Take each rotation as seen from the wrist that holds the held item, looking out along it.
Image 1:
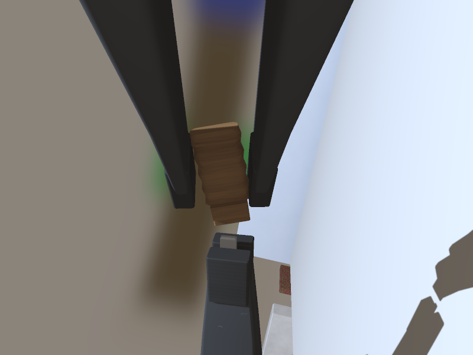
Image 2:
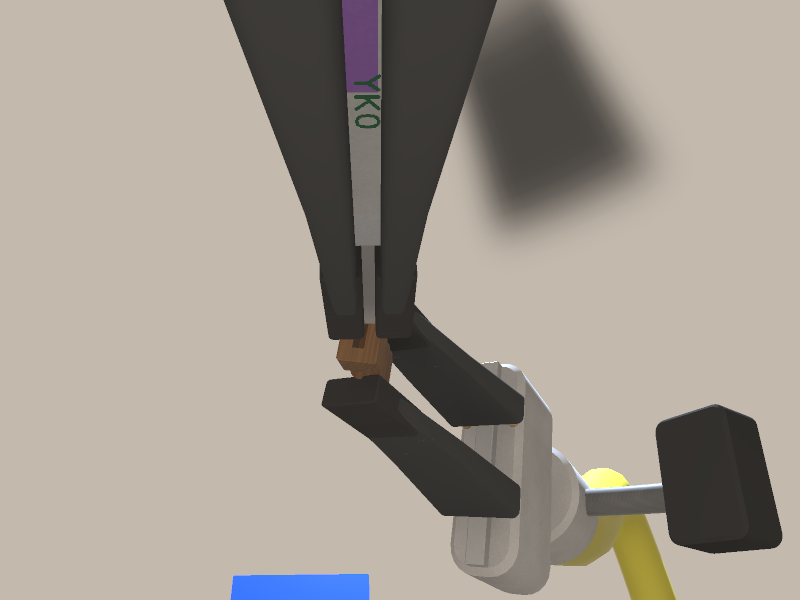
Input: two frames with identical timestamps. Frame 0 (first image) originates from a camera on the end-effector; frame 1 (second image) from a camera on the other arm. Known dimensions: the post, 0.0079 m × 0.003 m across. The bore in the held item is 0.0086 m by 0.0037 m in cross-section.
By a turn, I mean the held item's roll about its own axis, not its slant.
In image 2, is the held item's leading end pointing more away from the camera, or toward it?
Toward

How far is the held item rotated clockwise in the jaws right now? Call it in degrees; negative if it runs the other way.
-0.5
